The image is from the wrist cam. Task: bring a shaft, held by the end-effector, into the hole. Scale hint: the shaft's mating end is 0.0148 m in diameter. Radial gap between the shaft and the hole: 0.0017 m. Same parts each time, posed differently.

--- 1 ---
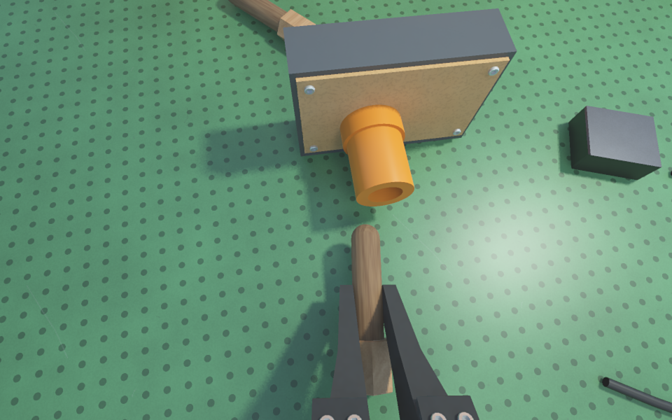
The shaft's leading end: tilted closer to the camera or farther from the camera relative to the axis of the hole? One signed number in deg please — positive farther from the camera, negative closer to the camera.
-4
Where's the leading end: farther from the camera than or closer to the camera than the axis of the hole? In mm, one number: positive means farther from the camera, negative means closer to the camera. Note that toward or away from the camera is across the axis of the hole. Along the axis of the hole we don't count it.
6.9
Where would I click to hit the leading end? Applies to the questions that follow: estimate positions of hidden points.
(364, 224)
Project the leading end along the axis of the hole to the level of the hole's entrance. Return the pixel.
(361, 204)

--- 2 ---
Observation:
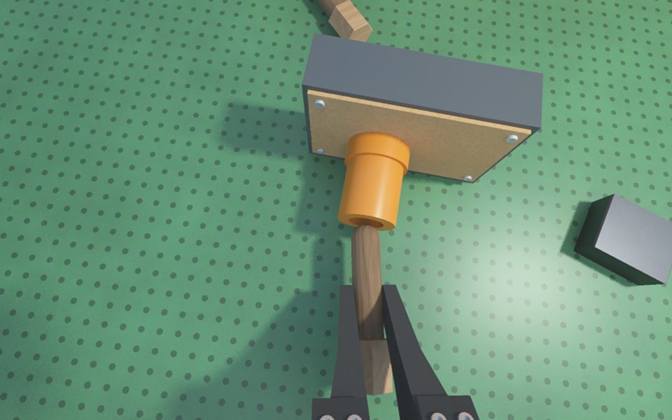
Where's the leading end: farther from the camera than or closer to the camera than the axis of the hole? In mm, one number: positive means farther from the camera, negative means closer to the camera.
2.9
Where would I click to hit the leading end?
(364, 224)
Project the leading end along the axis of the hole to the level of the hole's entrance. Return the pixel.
(365, 224)

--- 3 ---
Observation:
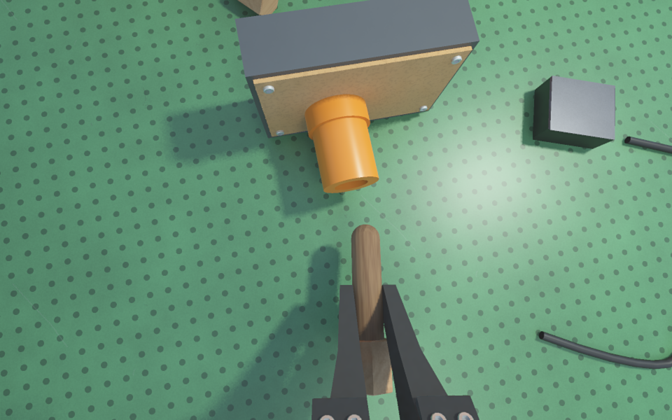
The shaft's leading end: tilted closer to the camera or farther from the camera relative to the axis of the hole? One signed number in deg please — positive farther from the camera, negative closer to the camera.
8
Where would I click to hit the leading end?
(364, 224)
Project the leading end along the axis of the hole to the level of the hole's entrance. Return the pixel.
(356, 184)

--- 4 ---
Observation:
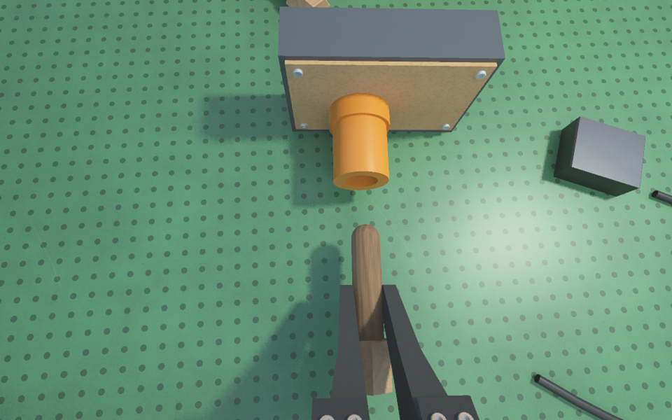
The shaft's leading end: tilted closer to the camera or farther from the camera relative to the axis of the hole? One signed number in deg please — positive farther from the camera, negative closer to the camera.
0
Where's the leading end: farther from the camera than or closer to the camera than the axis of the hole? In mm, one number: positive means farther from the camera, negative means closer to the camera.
0.3
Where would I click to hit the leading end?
(365, 224)
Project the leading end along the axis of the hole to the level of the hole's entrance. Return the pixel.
(363, 181)

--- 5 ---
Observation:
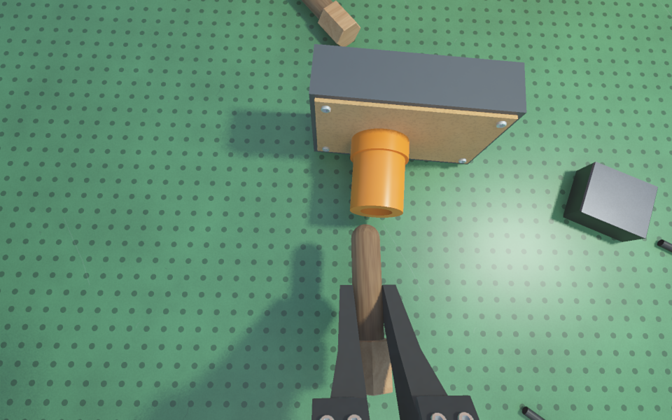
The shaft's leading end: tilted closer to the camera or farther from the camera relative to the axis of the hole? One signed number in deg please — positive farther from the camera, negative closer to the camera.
2
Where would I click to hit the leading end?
(364, 224)
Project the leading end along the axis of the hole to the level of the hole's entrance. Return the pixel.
(366, 205)

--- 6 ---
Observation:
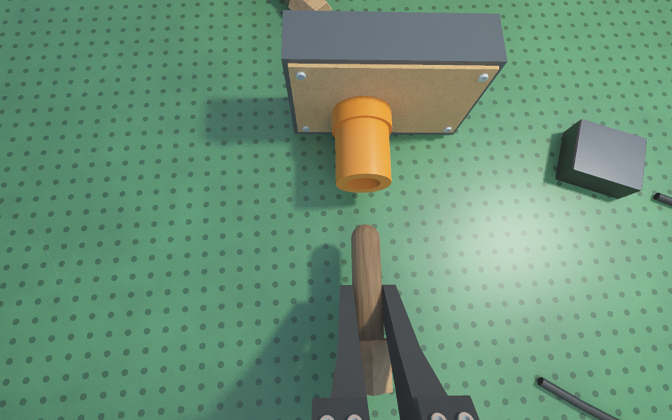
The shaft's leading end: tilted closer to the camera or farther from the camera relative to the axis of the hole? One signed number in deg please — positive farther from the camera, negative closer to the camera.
0
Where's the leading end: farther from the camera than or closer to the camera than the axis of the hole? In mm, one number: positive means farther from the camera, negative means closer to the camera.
0.0
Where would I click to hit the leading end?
(364, 224)
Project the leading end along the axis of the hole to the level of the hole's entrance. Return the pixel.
(363, 183)

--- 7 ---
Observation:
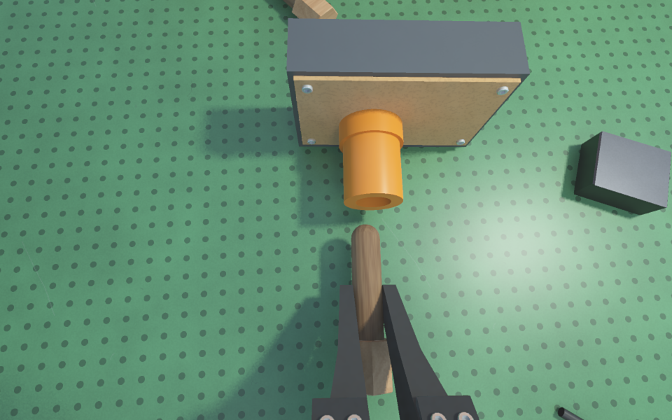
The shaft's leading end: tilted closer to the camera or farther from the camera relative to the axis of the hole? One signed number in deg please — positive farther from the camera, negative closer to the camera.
0
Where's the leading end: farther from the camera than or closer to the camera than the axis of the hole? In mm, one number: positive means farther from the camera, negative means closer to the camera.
7.7
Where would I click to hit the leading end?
(365, 224)
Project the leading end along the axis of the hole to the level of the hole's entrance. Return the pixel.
(364, 206)

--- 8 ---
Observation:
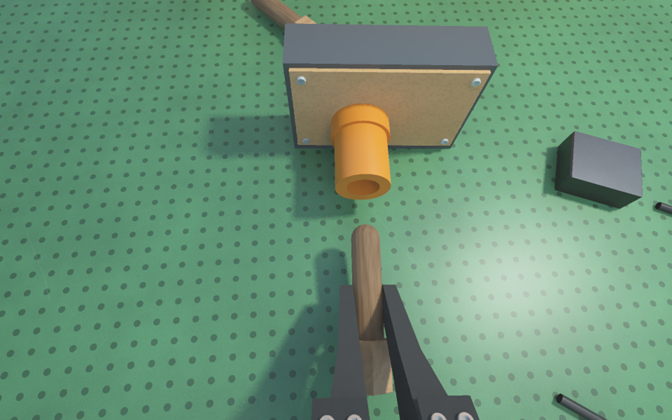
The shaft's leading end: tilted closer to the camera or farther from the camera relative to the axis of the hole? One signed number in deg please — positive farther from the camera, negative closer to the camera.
-8
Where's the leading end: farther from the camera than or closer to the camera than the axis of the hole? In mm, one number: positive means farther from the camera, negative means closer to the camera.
2.7
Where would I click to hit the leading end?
(364, 224)
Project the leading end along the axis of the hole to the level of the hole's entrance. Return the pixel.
(363, 190)
